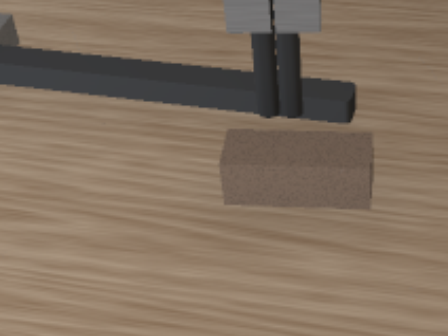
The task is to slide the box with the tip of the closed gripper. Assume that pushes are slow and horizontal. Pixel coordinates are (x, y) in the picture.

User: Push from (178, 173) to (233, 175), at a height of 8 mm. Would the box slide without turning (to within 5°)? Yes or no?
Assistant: Yes
